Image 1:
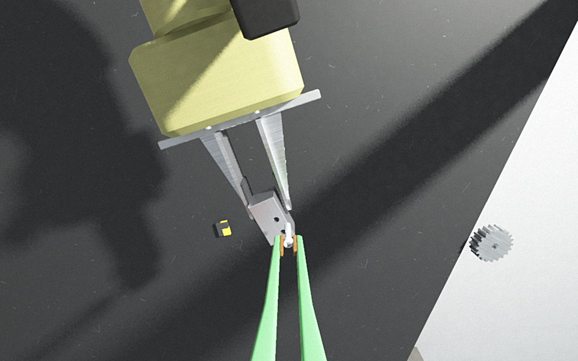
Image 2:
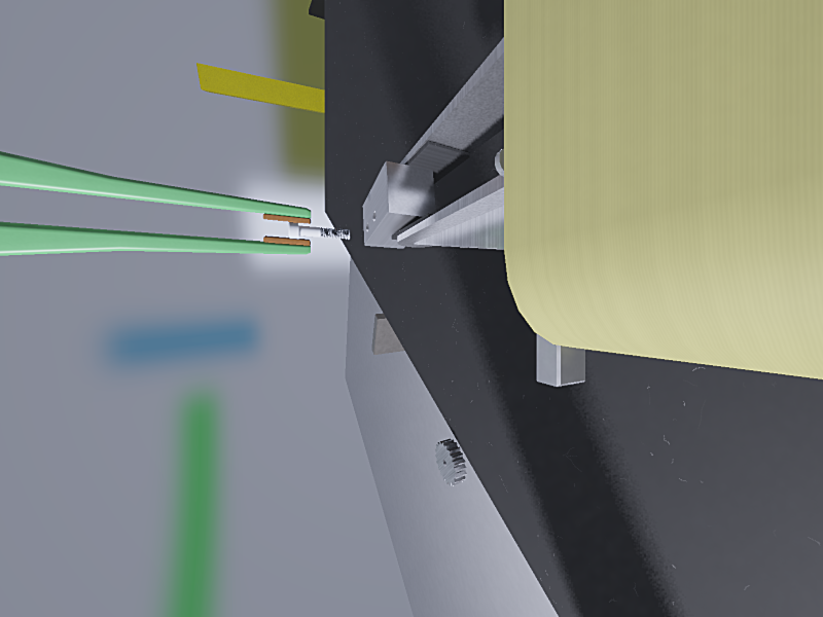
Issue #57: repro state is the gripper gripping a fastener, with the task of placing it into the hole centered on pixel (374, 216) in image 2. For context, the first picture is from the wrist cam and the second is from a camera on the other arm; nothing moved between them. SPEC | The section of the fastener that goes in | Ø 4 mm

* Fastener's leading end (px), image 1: [287, 224]
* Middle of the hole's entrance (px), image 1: [276, 219]
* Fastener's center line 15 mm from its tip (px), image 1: [287, 236]
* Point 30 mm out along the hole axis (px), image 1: [274, 243]
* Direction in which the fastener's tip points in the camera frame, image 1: [-0.02, -0.37, 0.93]
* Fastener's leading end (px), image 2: [349, 234]
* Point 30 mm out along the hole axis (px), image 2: [299, 207]
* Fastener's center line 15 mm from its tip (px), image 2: [310, 231]
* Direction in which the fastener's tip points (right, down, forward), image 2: [0.92, -0.03, 0.39]
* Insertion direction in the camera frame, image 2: [0.92, -0.01, 0.39]
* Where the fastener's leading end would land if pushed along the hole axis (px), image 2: [374, 236]
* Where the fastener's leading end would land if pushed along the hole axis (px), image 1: [287, 217]
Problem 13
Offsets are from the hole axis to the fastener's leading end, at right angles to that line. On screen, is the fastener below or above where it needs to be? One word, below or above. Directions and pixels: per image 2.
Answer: below
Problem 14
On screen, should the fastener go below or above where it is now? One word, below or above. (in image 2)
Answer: above
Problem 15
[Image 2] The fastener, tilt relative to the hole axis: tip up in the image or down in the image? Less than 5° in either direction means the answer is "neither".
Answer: neither
